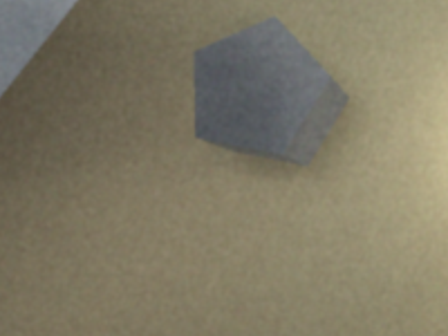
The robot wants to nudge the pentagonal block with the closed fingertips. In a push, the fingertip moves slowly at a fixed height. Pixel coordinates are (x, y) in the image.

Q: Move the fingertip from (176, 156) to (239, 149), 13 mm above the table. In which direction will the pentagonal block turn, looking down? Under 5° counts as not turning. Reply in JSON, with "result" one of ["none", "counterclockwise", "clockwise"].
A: {"result": "counterclockwise"}

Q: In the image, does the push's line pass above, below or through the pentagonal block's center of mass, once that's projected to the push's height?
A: Below it

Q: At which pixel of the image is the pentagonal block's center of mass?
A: (270, 96)

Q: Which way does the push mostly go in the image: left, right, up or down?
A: right
